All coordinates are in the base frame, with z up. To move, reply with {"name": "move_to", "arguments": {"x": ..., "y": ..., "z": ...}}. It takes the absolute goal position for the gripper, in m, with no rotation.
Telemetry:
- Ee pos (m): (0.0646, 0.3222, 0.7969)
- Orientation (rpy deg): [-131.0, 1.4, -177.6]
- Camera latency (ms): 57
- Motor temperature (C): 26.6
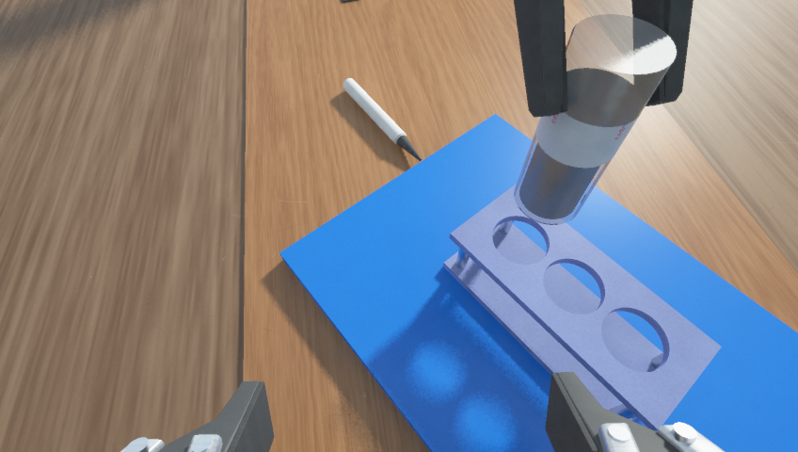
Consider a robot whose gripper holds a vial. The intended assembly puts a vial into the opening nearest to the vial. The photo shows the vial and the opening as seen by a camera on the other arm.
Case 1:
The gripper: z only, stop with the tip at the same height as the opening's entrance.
{"name": "move_to", "arguments": {"x": 0.0646, "y": 0.3222, "z": 0.7668}}
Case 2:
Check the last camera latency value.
57 ms
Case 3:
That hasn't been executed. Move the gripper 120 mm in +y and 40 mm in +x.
{"name": "move_to", "arguments": {"x": 0.1046, "y": 0.4422, "z": 0.7969}}
